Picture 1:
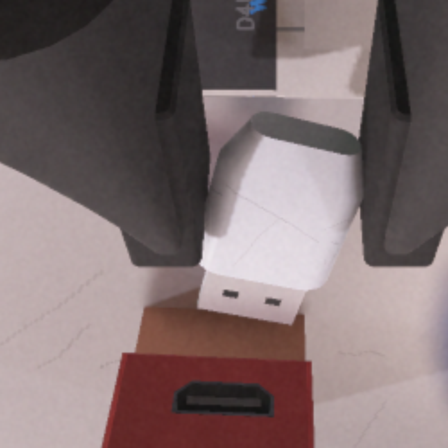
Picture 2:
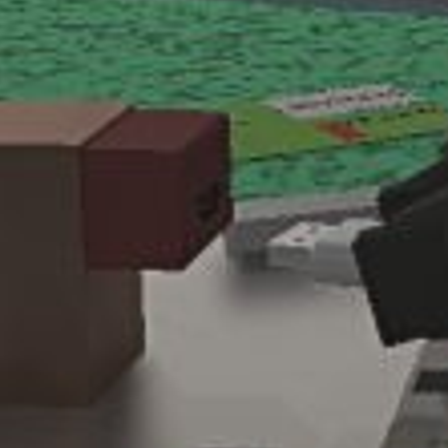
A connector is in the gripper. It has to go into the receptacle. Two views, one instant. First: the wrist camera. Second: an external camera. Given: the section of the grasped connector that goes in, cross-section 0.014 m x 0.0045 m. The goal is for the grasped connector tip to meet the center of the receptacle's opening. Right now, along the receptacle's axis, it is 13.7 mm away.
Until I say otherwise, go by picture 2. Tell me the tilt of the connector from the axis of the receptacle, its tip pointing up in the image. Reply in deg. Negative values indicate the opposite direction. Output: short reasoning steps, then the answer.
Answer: Tip at (283, 245)
10 mm back along its center line: (337, 250)
If it were straight, that would be at (340, 246)
The difference has a component of 4.2 px down in the image
At about 5.92 px/mm, that's 4.2 / 5.92 = 0.7 mm
Its rear end leans asin(0.7 / 10) = 4° that way, so its tip points up in the image
Answer: 4
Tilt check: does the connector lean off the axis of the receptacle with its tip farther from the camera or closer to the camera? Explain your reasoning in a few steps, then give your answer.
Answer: If it were straight, the connector would be seen about 76° from end-on
It's seen about 66° from end-on
Its rear end leans 76 - 66 = 10° closer to the camera, so its tip points farther from the camera
Answer: Farther
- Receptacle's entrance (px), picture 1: (223, 398)
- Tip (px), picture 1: (245, 305)
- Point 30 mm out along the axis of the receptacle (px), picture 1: (230, 257)
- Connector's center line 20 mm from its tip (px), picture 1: (281, 204)
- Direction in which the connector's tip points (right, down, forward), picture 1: [-0.28, 0.77, 0.57]
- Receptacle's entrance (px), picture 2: (208, 203)
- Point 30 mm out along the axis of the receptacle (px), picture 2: (378, 207)
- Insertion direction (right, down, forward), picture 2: [-0.98, 0.00, 0.19]
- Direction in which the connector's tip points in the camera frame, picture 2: [-0.93, -0.05, 0.37]
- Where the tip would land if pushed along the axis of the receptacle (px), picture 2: (206, 243)
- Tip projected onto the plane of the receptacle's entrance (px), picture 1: (241, 363)
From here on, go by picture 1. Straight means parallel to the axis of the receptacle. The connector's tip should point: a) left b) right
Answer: b
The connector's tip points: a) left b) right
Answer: a
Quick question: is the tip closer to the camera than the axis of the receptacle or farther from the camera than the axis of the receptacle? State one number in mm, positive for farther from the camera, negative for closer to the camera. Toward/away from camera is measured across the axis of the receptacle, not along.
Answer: 6.4
